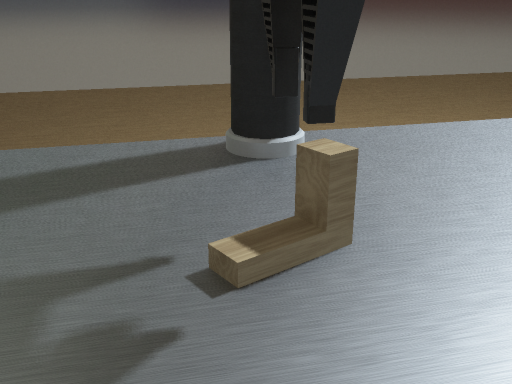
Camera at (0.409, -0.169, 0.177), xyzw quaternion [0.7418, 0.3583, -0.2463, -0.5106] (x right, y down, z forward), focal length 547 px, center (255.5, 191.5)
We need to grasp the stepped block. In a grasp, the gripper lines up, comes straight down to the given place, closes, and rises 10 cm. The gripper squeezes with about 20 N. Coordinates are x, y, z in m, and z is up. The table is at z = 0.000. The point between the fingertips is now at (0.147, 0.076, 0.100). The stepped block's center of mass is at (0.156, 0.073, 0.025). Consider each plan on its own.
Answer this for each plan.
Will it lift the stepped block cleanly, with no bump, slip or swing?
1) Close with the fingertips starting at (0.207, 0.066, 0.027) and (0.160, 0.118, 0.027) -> No
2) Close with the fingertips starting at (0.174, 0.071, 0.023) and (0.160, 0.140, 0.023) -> Yes
